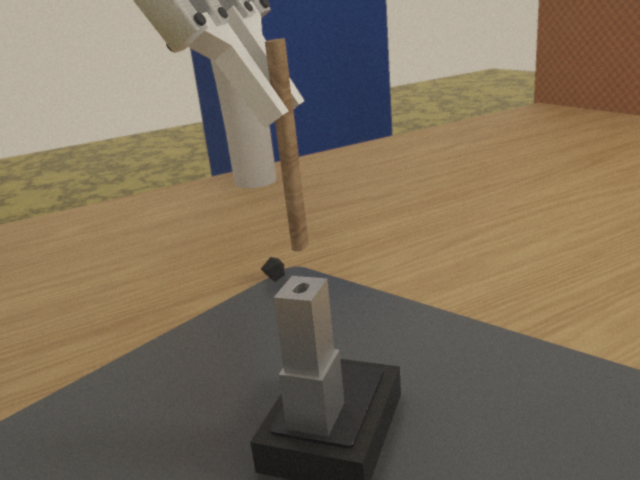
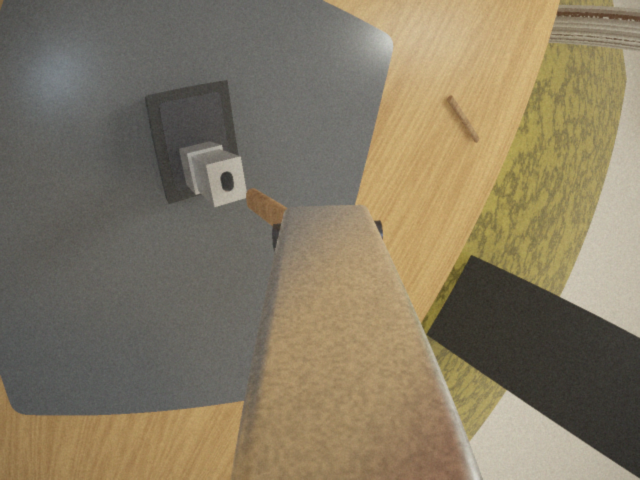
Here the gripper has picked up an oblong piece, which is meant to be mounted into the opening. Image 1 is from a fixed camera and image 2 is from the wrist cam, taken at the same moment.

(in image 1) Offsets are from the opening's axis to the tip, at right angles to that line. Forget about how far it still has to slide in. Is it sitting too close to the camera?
Yes

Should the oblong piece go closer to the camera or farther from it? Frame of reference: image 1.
Farther

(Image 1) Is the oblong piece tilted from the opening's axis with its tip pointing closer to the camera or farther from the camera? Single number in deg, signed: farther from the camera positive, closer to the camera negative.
+1
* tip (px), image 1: (300, 246)
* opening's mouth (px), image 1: (301, 287)
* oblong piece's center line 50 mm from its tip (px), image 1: (286, 134)
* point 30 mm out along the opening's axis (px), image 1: (294, 227)
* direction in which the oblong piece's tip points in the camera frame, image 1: [0.10, 0.91, 0.40]
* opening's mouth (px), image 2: (227, 181)
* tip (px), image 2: (252, 198)
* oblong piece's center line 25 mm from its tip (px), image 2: (276, 214)
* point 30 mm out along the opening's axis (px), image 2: (247, 194)
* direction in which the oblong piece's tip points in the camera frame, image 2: [-0.53, -0.35, 0.77]
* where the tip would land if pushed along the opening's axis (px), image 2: (236, 188)
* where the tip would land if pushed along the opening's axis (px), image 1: (305, 293)

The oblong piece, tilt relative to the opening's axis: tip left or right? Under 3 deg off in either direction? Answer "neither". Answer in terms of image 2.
neither
